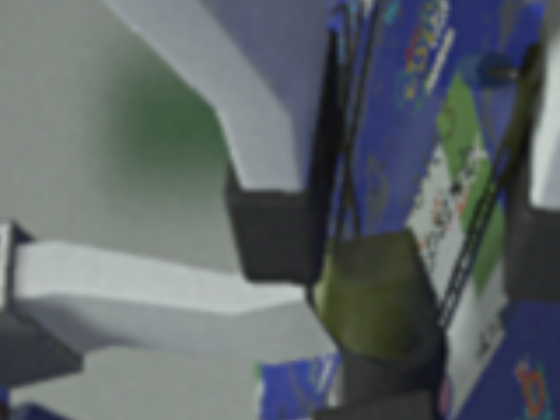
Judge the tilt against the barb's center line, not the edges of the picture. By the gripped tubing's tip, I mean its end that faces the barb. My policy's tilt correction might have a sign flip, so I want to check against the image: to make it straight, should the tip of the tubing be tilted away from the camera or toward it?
The tip should be tilted away from the camera.
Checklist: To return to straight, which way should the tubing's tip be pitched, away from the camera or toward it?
The tip should be pitched 5° away from the camera.
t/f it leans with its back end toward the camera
false
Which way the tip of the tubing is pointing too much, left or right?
It points too much to the left.
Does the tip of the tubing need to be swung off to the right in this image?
Yes.
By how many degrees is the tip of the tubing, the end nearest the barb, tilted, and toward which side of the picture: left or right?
6° to the left
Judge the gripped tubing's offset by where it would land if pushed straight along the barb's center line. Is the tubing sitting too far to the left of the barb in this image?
Yes
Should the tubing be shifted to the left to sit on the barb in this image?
No
